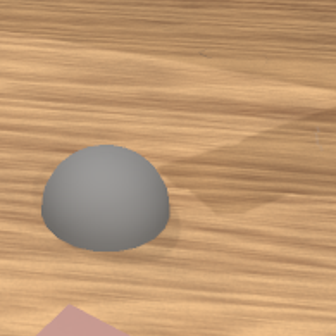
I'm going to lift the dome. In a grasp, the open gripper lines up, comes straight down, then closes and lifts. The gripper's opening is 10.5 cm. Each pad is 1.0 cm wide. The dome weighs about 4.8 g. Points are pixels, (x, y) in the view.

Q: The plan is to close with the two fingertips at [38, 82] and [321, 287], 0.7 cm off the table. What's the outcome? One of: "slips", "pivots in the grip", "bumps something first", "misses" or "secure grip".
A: slips
